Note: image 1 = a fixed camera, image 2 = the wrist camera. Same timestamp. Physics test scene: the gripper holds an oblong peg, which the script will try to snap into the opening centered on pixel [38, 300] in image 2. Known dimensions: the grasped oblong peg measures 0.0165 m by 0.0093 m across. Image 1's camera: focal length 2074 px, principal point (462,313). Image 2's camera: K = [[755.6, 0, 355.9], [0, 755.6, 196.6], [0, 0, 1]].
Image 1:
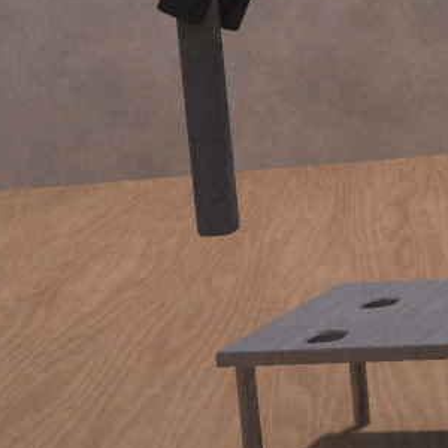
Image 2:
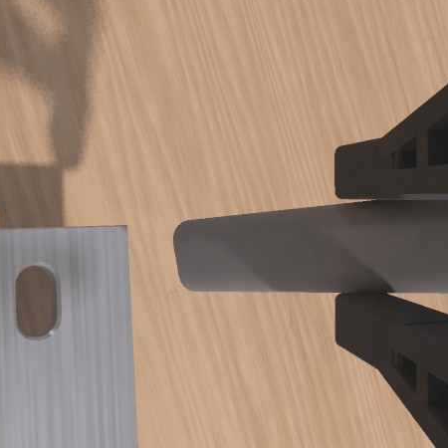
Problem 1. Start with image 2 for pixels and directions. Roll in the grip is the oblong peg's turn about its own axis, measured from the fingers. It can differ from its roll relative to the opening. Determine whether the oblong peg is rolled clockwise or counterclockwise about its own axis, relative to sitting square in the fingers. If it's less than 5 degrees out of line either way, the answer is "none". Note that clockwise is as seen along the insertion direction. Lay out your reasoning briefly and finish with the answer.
Across its tip, its midline runs from (185,224) to (196,286)
Square in the fingers, that would run from (189,224) to (192,287)
So it's rolled about 8° counterclockwise
So: Counterclockwise

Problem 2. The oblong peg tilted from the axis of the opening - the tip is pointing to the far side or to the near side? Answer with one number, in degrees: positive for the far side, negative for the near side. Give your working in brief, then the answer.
If it were straight, the oblong peg would be seen about 34° from end-on
It's seen about 34° from end-on
Its rear end leans 34 - 34 = 0°
So: 0

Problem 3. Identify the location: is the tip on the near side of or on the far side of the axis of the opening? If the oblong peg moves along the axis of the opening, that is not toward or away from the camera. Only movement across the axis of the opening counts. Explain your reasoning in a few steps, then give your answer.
Image 2: tip at (191,255), opening at (38,300)
Image 1: tip at (219,233), opening at (325,336)
Let g be the gap along the axis, d the offset away from image 2's camera, and s the offset downward in image 2
s ≈ -8.9 mm
In image 2 it looks 31.8 mm out along the axis: 0.39 g + 0.92 d + 0.05 s = 31.8
In image 1 it looks 28.5 mm out along the axis: 0.99 g + 0.06 d + 0.16 s = 28.5
Solving: g = 28.8 mm, d = 22.8 mm
So: Far side

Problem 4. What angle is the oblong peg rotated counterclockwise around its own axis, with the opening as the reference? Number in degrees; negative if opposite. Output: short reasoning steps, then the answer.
Across its tip, its midline runs from (185,224) to (196,286)
Matched to the opening, that would run from (189,224) to (192,287)
So it's rolled about 8° counterclockwise
So: 8

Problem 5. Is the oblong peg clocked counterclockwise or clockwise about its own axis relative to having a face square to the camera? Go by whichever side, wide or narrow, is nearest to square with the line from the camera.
Counterclockwise
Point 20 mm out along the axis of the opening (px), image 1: (318,259)
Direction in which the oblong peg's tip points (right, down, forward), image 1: [0.08, 0.99, 0.15]
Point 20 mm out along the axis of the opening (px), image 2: (77,300)
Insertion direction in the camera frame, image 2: [-0.72, 0.09, 0.69]
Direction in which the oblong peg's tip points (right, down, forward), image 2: [-0.72, 0.08, 0.69]
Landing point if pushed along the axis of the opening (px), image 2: (127,260)
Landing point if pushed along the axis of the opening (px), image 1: (230,345)
